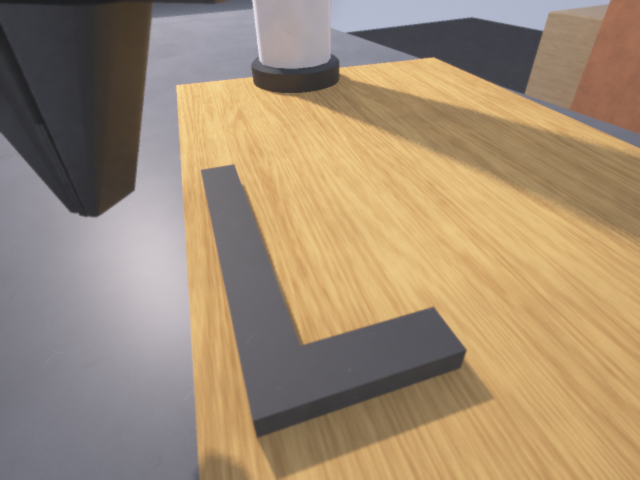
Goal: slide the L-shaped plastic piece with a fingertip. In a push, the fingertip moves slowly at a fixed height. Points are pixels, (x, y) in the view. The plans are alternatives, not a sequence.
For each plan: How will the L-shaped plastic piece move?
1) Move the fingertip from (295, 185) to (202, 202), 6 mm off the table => It slides, and turns counterclockwise by about 15° (seen from above).
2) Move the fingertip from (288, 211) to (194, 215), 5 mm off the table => It slides, and turns counterclockwise by about 20° (seen from above).
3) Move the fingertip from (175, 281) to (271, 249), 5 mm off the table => It slides, and turns clockwise by about 20° (seen from above).
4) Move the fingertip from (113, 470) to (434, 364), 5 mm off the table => It slides, and turns counterclockwise by about 35° (seen from above).
